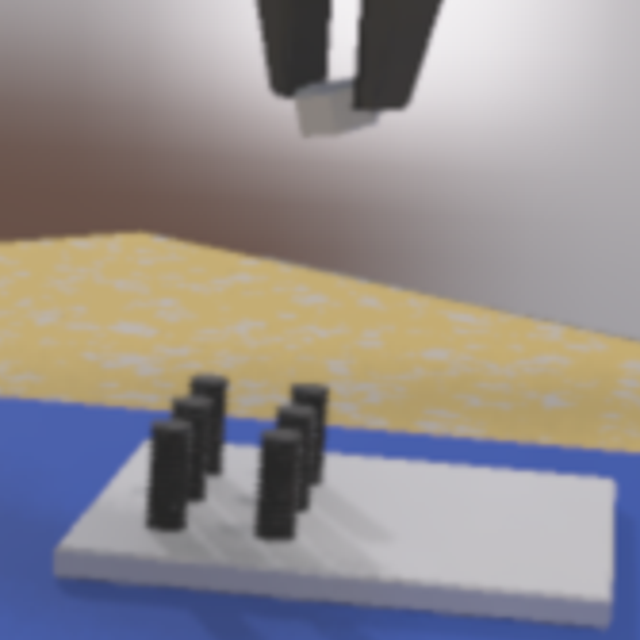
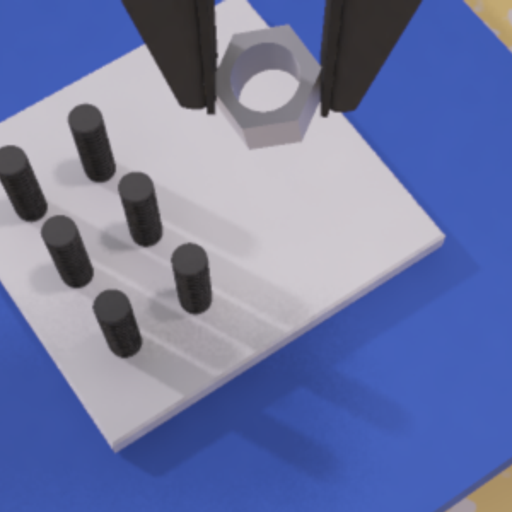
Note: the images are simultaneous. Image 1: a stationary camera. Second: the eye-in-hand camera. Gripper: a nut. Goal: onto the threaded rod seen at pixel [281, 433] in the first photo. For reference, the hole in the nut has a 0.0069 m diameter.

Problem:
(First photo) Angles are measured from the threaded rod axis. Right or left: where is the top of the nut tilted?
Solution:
left
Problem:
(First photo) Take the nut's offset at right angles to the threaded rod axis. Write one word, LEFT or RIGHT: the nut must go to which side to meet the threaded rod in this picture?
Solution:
LEFT
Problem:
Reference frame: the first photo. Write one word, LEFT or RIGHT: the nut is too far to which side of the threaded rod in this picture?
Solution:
RIGHT
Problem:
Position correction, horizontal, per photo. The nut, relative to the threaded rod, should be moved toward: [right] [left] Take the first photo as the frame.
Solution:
Left
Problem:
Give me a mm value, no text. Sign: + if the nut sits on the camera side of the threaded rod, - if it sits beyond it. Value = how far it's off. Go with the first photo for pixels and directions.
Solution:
12.7
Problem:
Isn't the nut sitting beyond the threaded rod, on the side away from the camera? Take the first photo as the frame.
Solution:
No
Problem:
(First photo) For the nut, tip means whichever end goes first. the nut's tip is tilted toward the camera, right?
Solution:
no
